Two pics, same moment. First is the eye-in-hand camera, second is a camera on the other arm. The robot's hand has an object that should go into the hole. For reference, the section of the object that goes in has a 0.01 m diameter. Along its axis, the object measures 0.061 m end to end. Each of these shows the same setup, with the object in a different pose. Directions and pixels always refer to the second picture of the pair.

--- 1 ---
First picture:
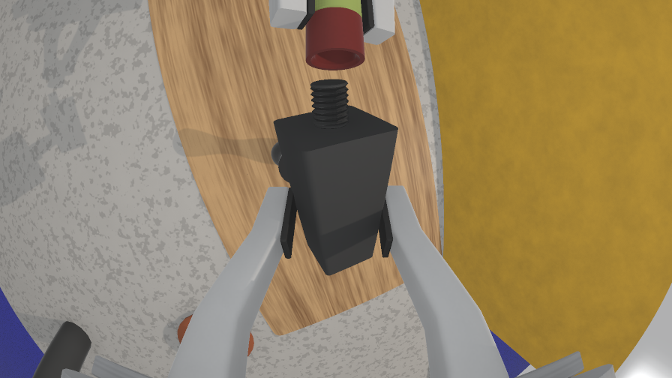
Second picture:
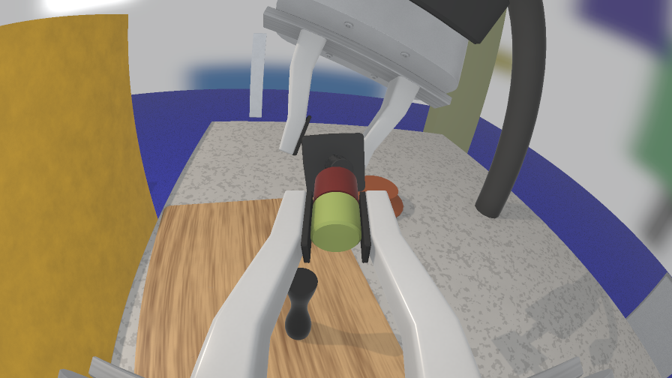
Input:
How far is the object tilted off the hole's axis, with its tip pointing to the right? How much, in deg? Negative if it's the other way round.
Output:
14
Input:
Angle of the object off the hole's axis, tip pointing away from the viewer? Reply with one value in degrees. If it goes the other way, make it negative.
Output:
-26
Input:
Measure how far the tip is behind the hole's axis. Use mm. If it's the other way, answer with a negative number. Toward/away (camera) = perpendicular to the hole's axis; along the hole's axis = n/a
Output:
-0.6
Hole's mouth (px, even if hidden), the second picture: [336, 183]

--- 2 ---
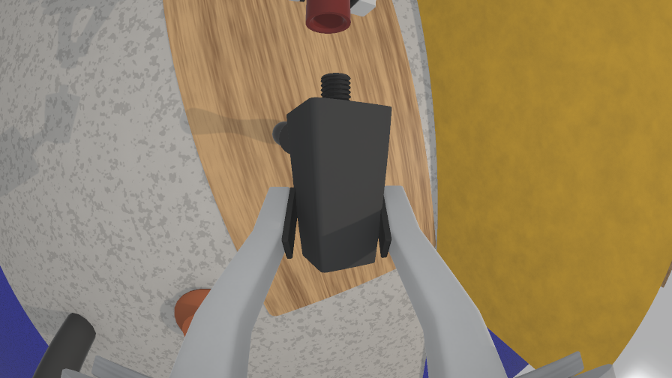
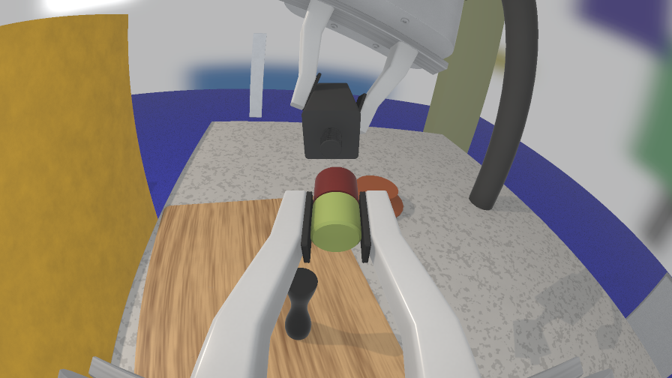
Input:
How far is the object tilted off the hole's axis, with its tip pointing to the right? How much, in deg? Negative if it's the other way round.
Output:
0
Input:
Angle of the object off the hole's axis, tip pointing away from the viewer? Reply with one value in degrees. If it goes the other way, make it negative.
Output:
0
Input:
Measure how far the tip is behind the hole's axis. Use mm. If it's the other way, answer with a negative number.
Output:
-1.1
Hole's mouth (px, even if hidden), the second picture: [336, 183]

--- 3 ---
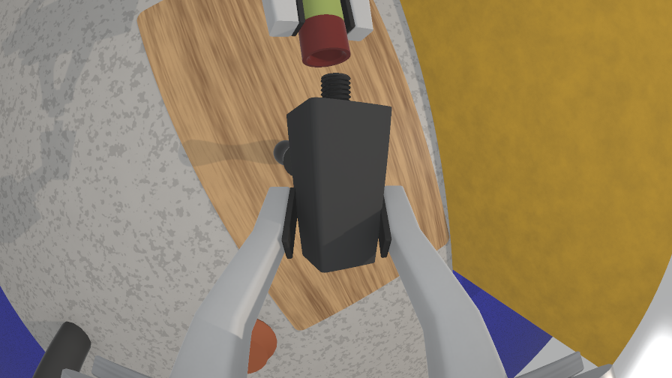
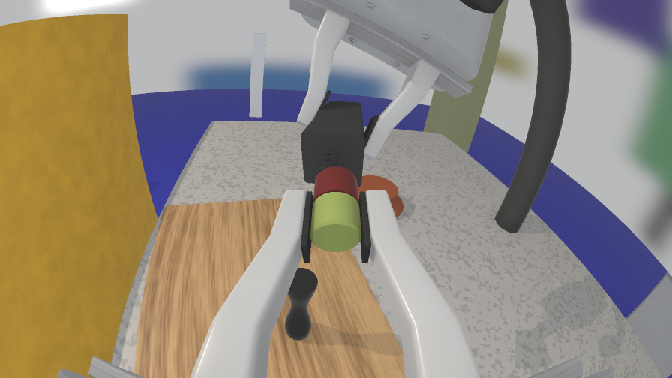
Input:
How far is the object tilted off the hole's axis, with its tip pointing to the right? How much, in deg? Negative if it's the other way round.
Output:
-8
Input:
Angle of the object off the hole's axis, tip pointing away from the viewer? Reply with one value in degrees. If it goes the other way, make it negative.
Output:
-3
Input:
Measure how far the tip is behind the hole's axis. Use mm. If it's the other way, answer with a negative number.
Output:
1.8
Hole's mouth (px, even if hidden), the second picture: [336, 183]
